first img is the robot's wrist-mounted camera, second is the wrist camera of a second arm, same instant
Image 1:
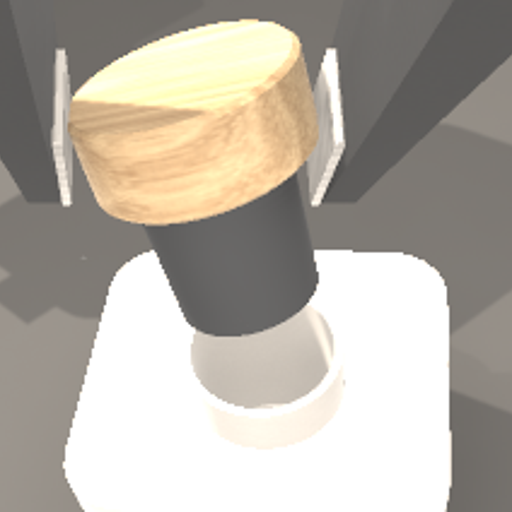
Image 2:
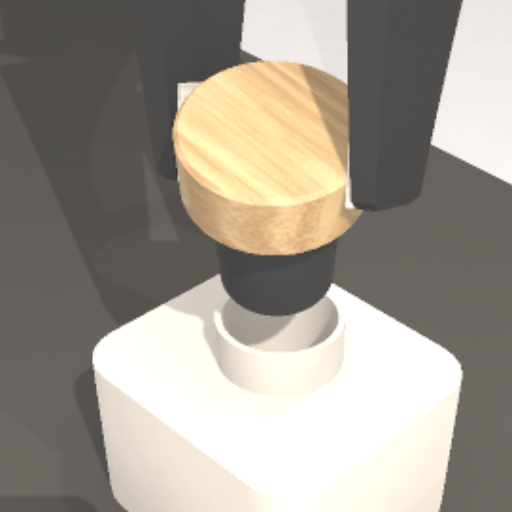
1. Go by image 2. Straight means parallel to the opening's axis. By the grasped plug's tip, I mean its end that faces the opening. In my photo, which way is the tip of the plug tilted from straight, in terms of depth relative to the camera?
Away from the camera

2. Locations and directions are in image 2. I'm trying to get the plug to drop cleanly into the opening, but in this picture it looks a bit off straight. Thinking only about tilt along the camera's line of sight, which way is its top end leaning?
Toward the camera

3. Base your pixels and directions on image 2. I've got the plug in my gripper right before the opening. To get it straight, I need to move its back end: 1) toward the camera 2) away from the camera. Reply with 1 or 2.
2

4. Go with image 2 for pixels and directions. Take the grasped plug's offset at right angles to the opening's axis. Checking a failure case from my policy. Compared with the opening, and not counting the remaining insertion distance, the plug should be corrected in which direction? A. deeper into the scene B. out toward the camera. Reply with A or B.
A

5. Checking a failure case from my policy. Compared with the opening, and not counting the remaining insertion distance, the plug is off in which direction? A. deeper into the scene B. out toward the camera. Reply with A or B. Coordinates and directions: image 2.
B

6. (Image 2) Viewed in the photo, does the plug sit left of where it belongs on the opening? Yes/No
Yes

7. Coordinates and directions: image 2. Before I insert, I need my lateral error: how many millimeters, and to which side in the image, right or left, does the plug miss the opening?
0.8 mm, left

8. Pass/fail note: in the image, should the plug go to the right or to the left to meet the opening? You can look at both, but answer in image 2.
To the right
